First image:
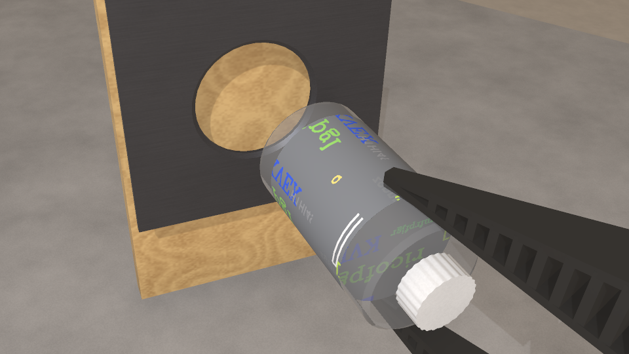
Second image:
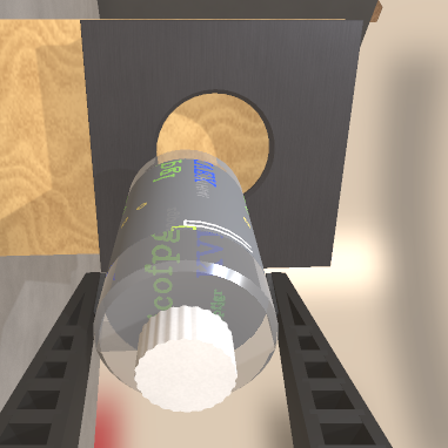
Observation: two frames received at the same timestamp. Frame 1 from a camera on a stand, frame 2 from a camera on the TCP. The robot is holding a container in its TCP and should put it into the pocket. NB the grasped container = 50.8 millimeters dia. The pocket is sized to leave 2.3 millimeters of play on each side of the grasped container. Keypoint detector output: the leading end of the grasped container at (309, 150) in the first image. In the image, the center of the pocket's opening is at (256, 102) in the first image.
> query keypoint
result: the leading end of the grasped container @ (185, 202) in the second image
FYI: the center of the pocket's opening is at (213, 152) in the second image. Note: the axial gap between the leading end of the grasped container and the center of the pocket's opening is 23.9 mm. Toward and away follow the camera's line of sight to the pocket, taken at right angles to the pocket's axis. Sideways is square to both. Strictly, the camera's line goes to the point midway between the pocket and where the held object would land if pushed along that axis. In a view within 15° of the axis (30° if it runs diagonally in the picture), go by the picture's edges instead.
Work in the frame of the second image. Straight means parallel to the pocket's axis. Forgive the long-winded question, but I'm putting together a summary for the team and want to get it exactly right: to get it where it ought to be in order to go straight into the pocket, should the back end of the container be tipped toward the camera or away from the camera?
Toward

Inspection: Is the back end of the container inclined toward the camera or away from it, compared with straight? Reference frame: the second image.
The back end is inclined 5° away from the camera.

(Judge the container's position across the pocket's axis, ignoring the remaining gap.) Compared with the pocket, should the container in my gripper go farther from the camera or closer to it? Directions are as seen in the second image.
It should go closer to the camera.

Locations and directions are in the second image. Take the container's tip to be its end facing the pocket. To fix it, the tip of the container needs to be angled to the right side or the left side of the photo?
It needs to be angled to the left side.

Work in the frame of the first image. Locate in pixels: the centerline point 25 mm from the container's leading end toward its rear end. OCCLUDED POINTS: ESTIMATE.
(337, 181)

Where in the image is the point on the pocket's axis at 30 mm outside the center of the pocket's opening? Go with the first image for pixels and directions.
(280, 134)

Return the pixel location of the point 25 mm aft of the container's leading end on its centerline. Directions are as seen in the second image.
(185, 229)

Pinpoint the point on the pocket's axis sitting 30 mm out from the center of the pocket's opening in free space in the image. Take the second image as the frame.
(221, 169)

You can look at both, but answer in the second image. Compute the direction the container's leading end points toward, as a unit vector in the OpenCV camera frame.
[0.00, -0.46, 0.89]

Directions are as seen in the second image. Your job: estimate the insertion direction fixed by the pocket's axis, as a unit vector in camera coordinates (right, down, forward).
[-0.05, -0.37, 0.93]

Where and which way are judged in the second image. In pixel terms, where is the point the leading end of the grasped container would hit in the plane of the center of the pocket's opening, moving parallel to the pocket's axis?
(183, 185)

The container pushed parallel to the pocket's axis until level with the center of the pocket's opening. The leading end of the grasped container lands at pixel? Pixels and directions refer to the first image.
(290, 124)

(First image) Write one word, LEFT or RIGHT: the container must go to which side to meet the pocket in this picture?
LEFT

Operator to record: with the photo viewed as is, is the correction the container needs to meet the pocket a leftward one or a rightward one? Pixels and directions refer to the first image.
Leftward
